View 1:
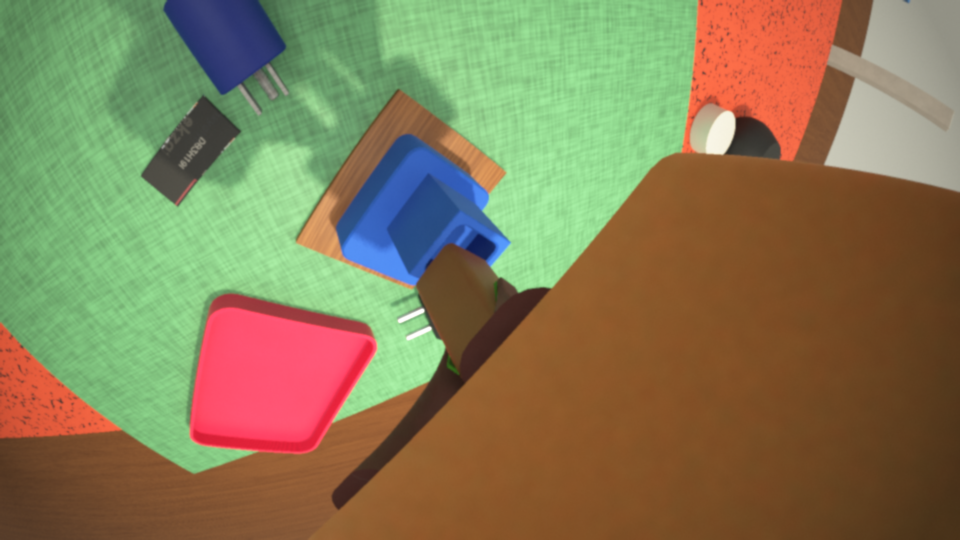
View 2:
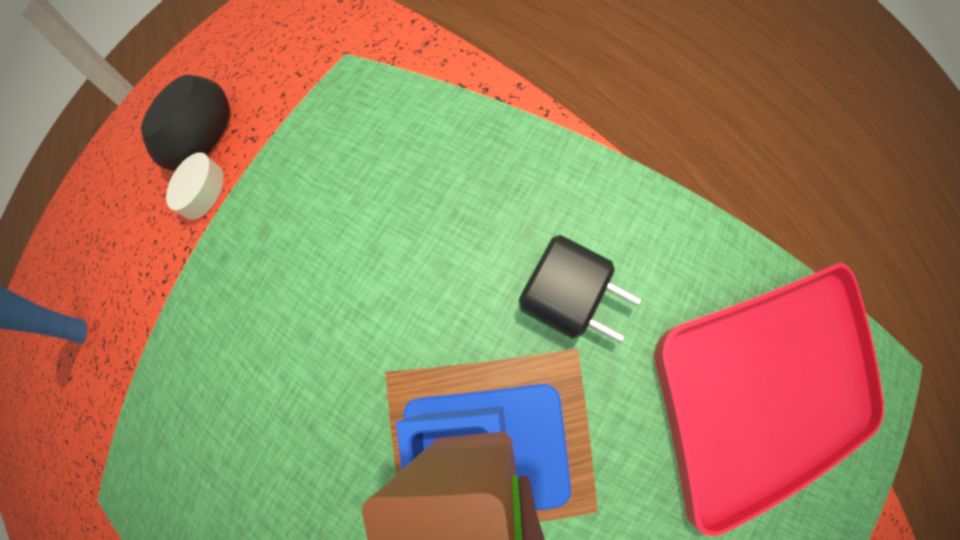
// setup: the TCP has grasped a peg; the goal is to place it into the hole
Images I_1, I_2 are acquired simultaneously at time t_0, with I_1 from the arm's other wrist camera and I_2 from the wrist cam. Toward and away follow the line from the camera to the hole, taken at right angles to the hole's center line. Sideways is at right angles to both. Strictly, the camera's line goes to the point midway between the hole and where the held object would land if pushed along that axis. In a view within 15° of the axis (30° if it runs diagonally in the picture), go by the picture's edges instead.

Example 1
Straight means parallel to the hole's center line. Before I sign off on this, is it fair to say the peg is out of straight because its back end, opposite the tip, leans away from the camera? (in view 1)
No
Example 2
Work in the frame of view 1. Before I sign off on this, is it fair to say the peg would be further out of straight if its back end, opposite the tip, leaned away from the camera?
No
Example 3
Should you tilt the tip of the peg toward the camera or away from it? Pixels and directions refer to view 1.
toward
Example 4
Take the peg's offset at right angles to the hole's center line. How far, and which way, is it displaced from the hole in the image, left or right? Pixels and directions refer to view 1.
7.3 mm left
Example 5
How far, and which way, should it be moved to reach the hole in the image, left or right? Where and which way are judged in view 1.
7.3 mm right
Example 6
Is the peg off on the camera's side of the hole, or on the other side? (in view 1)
the other side
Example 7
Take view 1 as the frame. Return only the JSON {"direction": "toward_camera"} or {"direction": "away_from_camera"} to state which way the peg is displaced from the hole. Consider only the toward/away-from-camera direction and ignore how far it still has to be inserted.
{"direction": "away_from_camera"}
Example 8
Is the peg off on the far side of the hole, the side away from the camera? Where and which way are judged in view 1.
Yes
